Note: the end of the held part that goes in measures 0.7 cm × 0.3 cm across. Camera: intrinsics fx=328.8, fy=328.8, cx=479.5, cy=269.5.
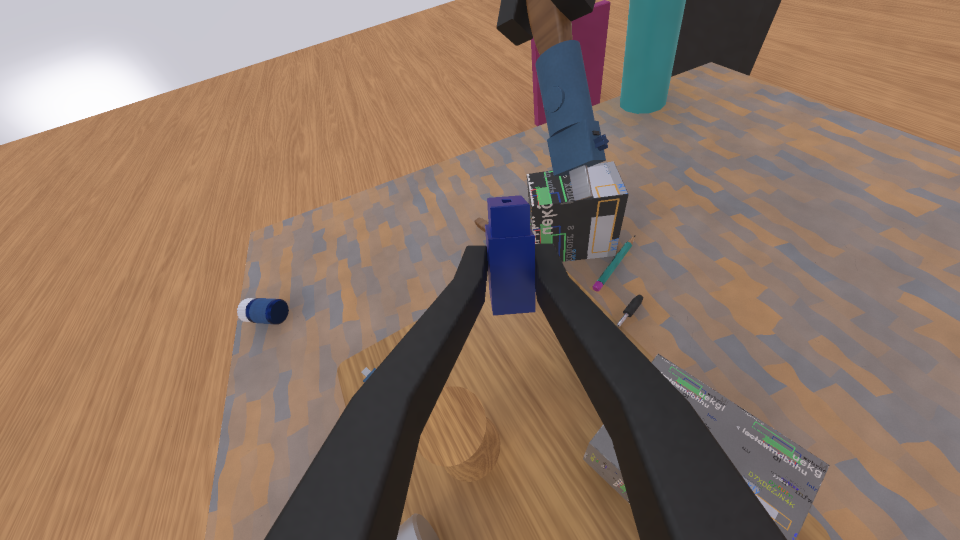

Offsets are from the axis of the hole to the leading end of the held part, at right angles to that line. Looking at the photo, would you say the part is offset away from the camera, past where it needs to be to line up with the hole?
No
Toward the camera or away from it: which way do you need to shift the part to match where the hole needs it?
Away
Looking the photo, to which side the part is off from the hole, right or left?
Right
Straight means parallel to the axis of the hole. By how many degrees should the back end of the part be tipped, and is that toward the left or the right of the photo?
12°, toward the right.
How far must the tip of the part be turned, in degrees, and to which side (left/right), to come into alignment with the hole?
12 degrees, left
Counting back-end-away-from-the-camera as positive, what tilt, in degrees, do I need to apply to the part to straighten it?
-18 degrees
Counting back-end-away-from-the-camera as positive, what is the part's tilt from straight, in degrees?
18 degrees
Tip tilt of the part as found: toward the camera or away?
As found, the tip is tilted 18° toward the camera.
